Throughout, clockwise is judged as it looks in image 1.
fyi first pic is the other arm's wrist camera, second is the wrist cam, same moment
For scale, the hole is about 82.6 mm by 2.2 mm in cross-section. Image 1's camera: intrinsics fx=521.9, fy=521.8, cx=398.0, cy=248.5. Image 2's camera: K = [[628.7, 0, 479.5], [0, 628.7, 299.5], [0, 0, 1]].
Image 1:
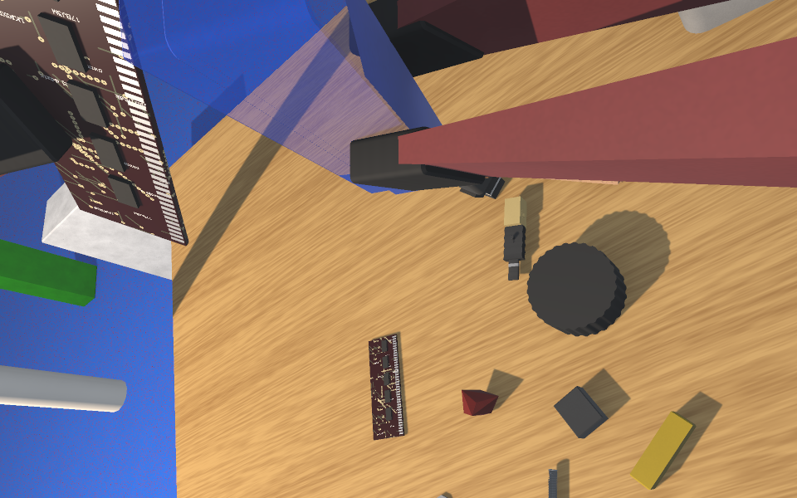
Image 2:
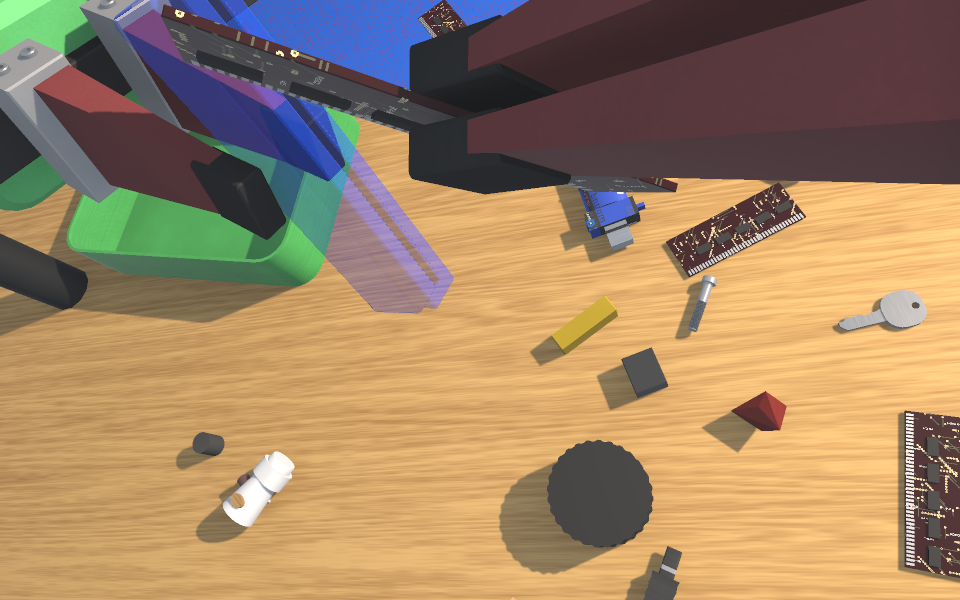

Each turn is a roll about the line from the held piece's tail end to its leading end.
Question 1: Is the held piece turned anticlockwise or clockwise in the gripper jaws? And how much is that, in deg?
Anticlockwise, 12°

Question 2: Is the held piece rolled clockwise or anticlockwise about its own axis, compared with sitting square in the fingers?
Anticlockwise
